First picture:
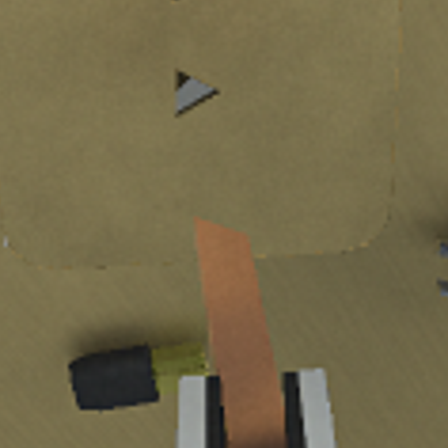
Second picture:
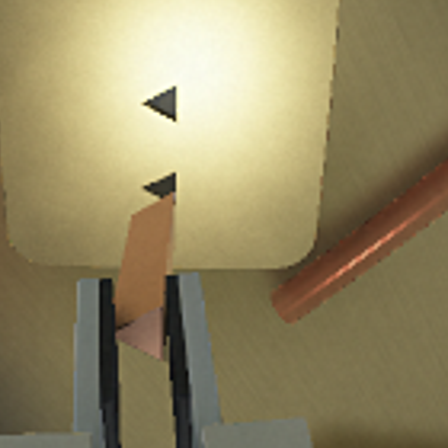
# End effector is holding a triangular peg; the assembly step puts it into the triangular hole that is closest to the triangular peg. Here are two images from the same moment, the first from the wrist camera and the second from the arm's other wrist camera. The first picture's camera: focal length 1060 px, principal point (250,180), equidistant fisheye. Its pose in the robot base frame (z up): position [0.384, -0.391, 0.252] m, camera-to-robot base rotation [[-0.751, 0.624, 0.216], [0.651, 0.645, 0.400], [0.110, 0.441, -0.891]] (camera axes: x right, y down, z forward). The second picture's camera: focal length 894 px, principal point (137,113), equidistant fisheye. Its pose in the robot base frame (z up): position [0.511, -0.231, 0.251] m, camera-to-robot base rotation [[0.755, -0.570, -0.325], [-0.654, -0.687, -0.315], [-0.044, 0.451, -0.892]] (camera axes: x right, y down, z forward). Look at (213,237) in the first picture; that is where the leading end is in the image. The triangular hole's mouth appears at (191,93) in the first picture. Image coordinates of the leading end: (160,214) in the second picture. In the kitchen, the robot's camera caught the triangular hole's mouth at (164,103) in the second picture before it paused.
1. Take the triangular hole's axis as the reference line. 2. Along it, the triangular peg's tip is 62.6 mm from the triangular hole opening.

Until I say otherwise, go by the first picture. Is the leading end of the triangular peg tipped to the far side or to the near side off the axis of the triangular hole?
Near side
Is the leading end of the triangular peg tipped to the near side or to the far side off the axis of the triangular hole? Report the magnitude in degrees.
Near side, 11.8 deg
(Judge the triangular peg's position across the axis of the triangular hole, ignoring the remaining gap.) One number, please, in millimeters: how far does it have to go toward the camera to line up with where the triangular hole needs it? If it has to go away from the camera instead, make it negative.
+3 mm
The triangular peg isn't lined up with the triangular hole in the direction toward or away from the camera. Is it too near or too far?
Too far
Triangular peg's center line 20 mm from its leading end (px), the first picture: (226,315)
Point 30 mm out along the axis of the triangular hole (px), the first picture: (199,146)
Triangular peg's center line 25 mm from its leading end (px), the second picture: (154,260)
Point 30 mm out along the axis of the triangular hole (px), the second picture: (163,155)
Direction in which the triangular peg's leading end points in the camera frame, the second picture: [0.07, -0.26, 0.96]
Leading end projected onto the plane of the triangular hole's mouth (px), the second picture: (164,93)
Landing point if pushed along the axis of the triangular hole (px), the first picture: (191,106)
